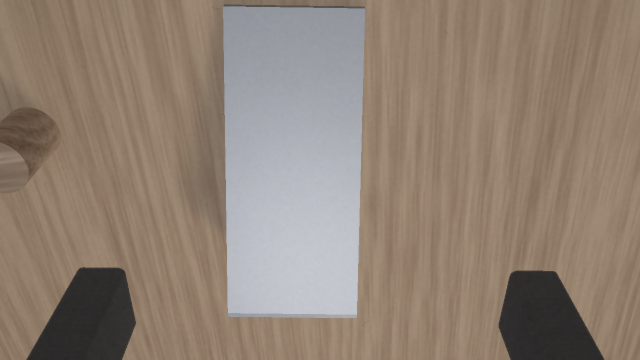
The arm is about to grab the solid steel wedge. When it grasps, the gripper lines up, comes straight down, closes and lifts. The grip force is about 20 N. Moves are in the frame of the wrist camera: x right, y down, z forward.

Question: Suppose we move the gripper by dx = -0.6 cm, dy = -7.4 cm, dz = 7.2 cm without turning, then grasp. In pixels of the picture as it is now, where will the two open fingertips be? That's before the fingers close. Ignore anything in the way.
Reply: [181, 44] and [420, 46]

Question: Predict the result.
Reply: The fingers miss it, and close on air.

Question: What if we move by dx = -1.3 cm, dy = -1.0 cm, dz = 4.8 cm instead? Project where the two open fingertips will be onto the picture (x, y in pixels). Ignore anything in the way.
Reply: [139, 233] and [410, 235]

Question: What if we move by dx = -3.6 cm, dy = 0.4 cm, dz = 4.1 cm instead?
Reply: [55, 281] and [338, 283]
